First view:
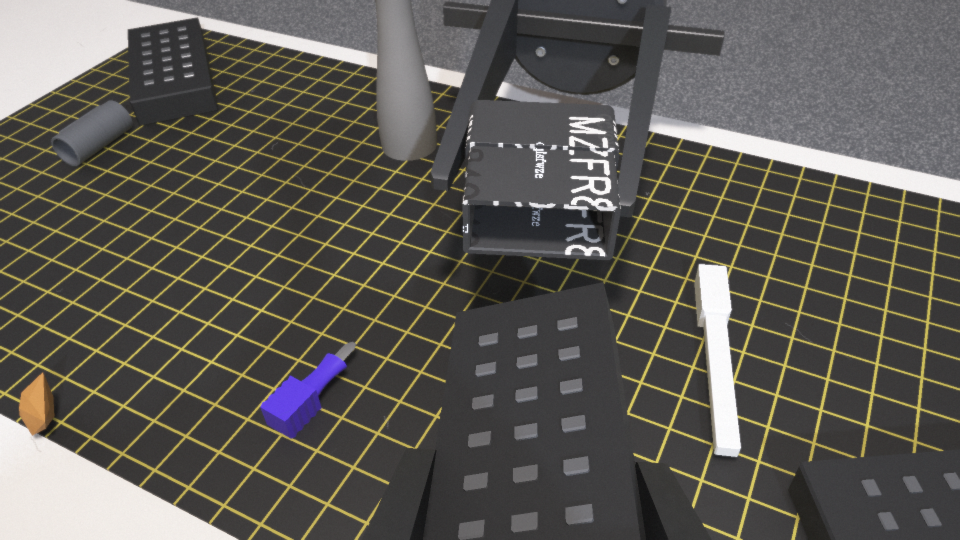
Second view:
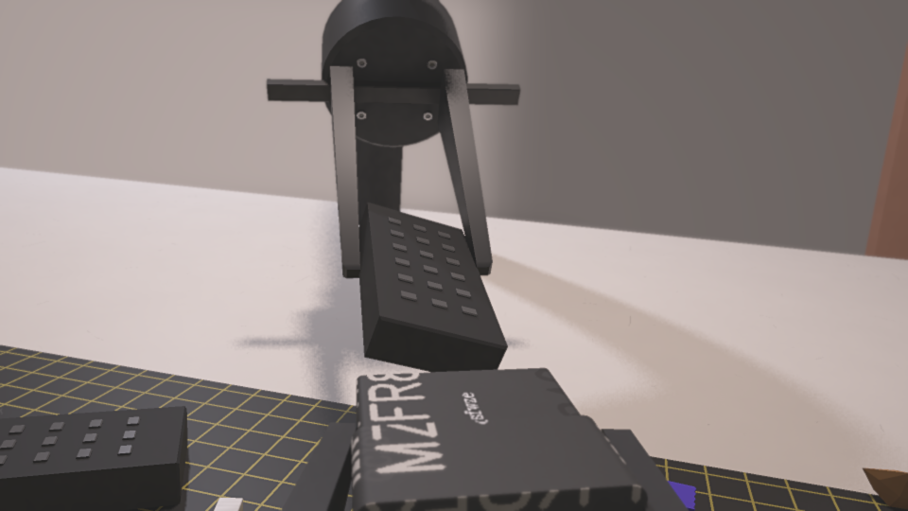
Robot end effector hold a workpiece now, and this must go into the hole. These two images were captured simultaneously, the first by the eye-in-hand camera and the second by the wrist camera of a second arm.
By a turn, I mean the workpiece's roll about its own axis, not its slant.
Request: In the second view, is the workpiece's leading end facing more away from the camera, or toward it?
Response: Toward
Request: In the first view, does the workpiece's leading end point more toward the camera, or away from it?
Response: Away
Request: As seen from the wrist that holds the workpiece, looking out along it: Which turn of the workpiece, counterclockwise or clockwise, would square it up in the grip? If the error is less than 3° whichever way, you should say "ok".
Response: Clockwise
